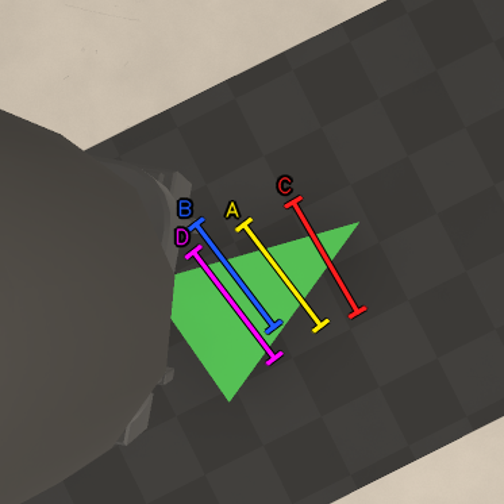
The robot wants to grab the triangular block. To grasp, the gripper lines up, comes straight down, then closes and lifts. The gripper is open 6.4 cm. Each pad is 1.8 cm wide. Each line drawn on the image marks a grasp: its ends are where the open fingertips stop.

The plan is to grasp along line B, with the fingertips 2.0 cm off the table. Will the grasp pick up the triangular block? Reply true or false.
false
